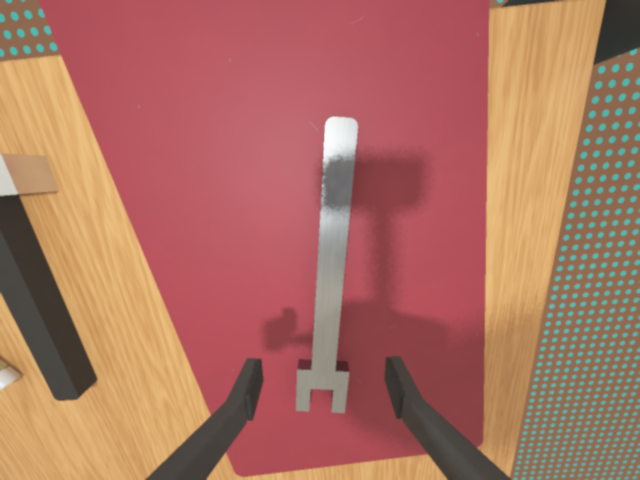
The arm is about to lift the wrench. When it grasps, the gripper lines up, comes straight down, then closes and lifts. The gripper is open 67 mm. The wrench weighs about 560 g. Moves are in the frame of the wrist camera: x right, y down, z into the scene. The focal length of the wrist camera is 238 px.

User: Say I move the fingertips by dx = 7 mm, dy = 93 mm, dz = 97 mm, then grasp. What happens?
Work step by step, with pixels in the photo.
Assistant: Open fingertips: [294, 411] and [364, 410]
Their height above the table: 8 mm
Way in: clear.
The fingers overlap it by 5 mm from their tips.
Width at the pads: 45 mm
Once gripped, the pads press on it head-on.
Weight: about 560 g
Center of mass: [328, 301], 112 mm horizontally from the middle of where it's gripped
That's more twist than the pads can resist.
Answer: It swings in the fingers, since they grip too far from its center of mass.
